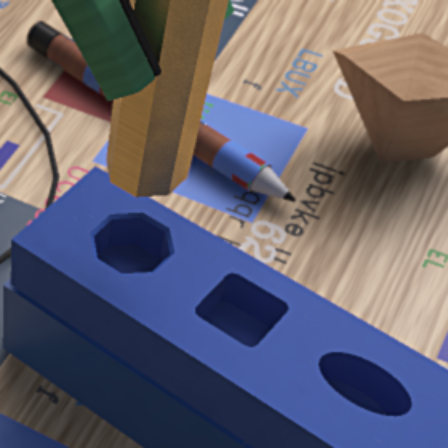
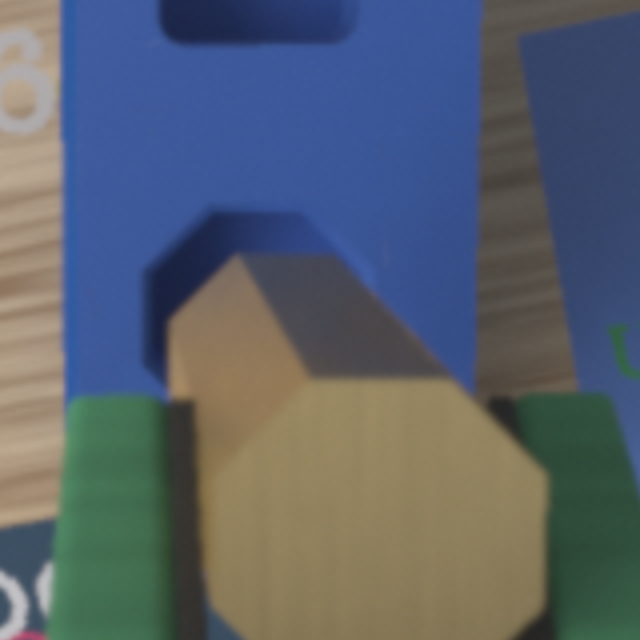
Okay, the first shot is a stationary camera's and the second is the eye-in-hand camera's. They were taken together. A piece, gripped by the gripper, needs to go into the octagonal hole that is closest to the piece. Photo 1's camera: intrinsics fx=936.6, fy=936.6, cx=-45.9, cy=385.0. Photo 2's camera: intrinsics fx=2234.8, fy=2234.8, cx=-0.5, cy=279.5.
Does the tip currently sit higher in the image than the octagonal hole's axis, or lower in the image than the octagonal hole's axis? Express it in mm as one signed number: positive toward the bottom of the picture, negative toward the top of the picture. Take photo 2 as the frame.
-0.3
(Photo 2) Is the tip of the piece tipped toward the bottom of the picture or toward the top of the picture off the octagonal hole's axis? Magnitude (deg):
0 degrees
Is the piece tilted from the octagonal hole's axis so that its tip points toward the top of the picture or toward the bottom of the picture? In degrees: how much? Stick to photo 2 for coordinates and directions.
0 degrees
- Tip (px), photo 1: (146, 168)
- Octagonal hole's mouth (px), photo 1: (132, 242)
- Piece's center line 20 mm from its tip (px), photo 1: (158, 98)
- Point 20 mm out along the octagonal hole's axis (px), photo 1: (142, 184)
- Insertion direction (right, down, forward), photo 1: [0.04, 0.55, 0.84]
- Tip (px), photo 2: (285, 368)
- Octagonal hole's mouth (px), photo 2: (257, 317)
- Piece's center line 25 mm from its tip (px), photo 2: (322, 438)
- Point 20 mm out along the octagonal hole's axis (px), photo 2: (278, 359)
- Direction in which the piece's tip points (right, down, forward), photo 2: [0.03, -0.14, 0.99]
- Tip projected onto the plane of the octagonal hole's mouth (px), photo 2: (257, 314)
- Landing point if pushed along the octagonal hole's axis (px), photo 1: (133, 243)
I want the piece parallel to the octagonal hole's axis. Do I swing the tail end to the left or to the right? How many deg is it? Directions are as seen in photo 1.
0 degrees
